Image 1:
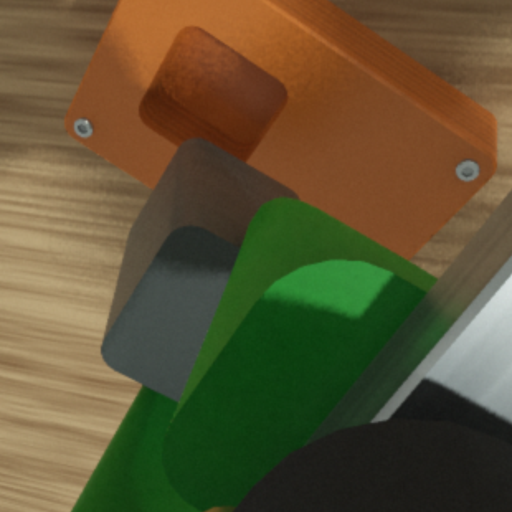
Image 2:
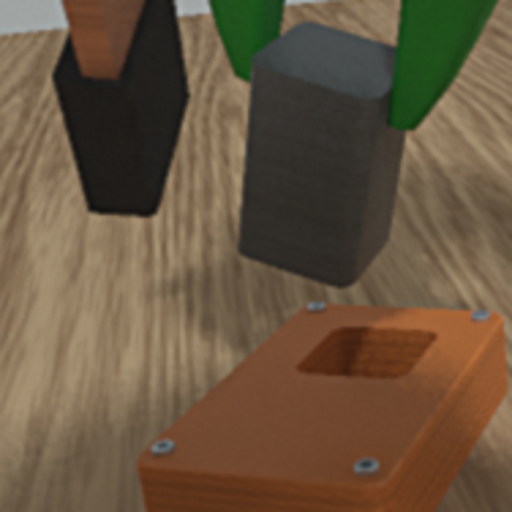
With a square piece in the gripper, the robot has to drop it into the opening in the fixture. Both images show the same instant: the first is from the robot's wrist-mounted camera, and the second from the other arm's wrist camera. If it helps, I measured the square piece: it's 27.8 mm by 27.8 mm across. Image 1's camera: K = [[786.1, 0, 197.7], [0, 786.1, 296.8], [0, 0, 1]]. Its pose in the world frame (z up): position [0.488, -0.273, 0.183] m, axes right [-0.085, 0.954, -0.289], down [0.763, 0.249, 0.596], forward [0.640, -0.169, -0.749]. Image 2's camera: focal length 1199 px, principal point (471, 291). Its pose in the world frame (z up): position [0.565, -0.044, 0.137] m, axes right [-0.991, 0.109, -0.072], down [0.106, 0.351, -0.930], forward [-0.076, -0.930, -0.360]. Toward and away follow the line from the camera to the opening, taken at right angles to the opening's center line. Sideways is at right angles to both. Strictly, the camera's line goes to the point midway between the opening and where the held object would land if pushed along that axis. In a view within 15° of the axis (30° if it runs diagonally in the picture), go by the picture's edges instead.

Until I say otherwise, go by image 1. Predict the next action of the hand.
Swing the square piece's tail end 9 degrees left and 17 degrees away from the camera, pivoting on its tip. Shift the square piece 13 mm left and 4 mm towards the camera. Then guide it straight in.
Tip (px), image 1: (213, 222)
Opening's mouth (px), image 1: (210, 104)
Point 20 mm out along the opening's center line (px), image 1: (184, 144)
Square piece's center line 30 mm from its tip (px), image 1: (214, 288)
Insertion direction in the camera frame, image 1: [0.29, -0.60, 0.75]
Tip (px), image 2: (315, 242)
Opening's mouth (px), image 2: (367, 351)
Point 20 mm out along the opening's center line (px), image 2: (359, 274)
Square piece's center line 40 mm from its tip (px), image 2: (335, 80)
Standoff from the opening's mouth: 33 mm
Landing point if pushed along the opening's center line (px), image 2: (331, 374)
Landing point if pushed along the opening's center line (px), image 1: (251, 149)
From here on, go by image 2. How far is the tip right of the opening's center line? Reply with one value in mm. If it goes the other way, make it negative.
-9
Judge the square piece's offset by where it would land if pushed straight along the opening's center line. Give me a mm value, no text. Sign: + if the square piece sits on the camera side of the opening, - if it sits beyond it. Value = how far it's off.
11
